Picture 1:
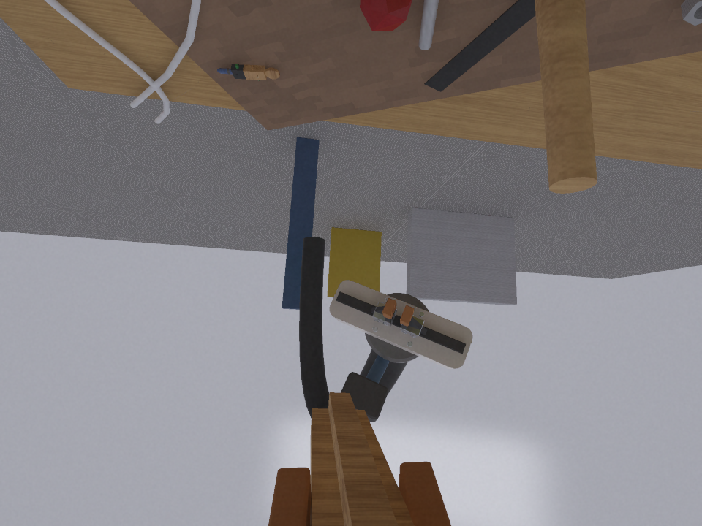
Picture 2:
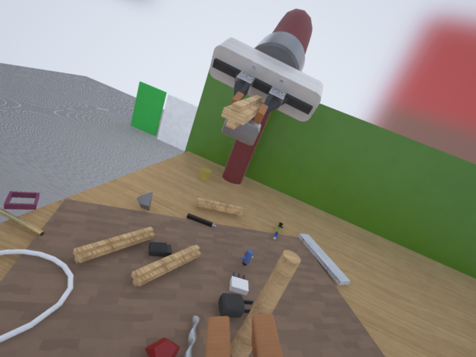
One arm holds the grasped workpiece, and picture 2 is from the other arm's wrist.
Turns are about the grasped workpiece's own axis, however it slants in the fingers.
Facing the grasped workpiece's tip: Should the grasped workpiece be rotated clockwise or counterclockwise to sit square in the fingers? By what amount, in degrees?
5° clockwise
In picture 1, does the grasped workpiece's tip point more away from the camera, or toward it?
away
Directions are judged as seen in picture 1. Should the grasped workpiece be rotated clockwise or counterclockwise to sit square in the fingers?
counterclockwise
